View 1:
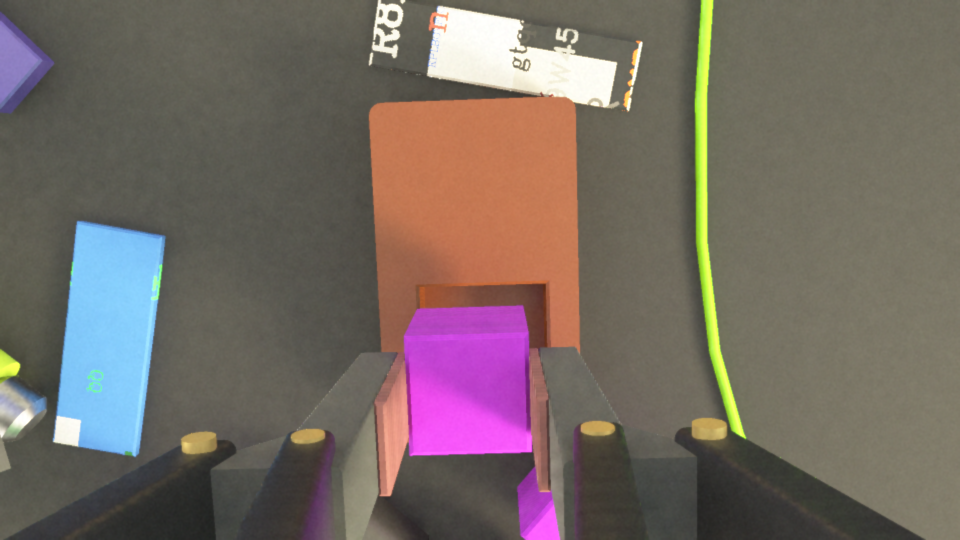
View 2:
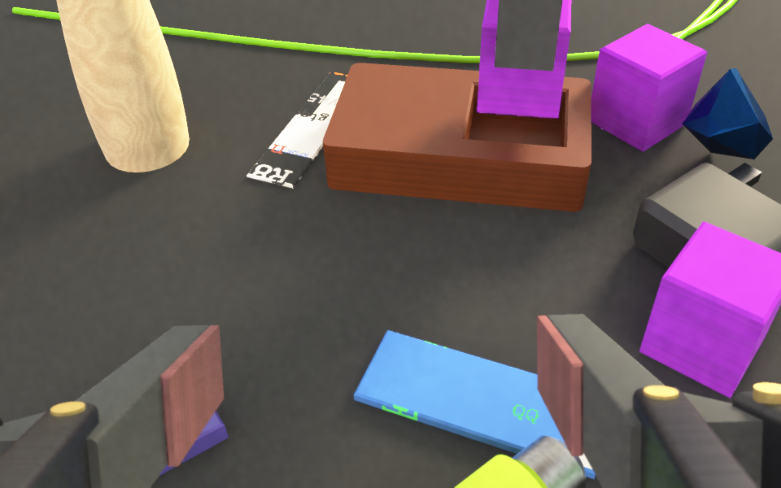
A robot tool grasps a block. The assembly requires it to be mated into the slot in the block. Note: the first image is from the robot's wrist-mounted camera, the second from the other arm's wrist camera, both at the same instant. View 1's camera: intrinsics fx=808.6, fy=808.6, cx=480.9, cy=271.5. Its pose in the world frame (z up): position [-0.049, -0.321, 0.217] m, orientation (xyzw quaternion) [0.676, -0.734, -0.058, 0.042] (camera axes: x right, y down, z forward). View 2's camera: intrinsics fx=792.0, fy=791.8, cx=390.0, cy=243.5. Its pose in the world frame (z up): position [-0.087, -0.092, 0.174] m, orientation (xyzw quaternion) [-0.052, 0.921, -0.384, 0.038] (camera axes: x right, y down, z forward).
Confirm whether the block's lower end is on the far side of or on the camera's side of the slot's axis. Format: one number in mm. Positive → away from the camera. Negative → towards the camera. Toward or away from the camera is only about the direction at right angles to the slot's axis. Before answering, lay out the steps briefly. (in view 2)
View 2: leading end at (519, 94), slot at (517, 112)
View 1: leading end at (472, 357), slot at (484, 347)
Let g be the gap along the axis, d the offset away from view 2's camera, and s the offset to the right in view 2
s ≈ 0.2 mm
In view 2 it looks 5.8 mm out along the axis: 0.82 g + 0.57 d = 5.8
In view 1 it looks -2.9 mm across the axis (right is positive): 1.0 d + 0.09 s = -2.9
Solving: g = 9.1 mm, d = -2.9 mm
Answer: -2.9

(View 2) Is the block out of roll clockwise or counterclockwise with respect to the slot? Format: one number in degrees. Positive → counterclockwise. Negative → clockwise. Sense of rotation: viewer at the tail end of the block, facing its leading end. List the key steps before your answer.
Across its leading end, its midline runs from (483, 92) to (555, 97)
Matched to the slot, that would run from (483, 92) to (555, 97)
So it's rolled about 0°
Answer: 0
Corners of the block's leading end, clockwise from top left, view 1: (421, 311), (519, 308), (521, 403), (426, 405)
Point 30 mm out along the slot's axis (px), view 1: (482, 380)
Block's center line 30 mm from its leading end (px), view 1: (468, 394)
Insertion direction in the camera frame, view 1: [0.02, -0.14, 0.99]
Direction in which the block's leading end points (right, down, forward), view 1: [0.01, -0.14, 0.99]
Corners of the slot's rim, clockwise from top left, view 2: (474, 83), (566, 89), (564, 145), (464, 137)
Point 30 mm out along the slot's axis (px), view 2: (525, 32)
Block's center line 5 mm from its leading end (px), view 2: (520, 81)
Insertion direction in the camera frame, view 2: [0.03, 0.71, 0.70]
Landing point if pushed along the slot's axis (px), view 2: (517, 117)
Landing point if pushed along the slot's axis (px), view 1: (473, 348)
